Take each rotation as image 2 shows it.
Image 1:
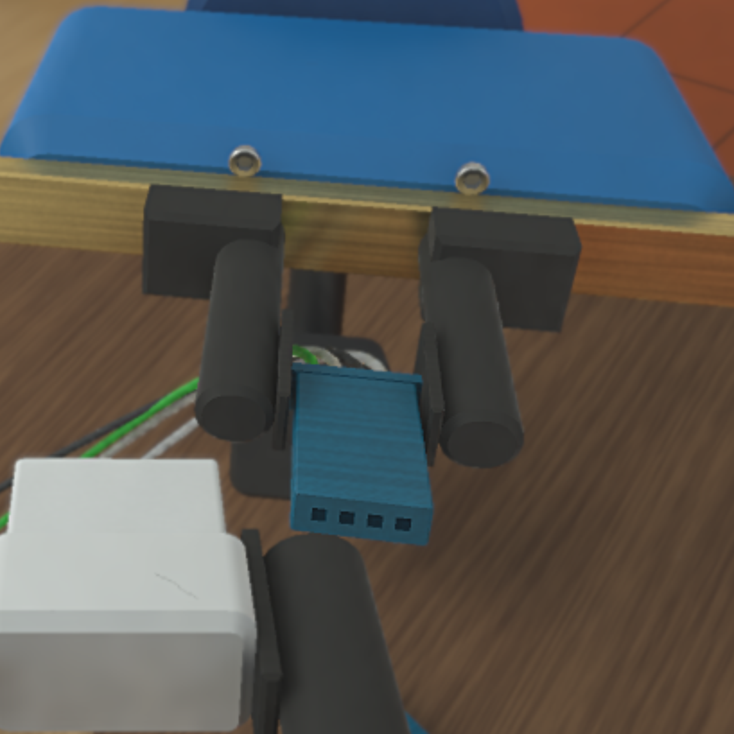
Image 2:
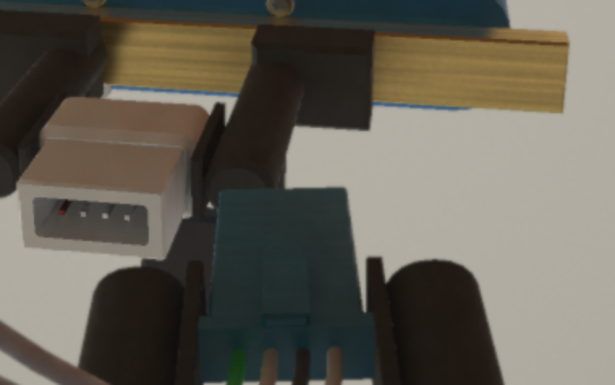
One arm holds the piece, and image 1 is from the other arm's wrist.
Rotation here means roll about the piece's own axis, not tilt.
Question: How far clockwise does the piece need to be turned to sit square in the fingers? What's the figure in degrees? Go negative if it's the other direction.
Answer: 0

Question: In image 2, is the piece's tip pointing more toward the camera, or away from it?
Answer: Away
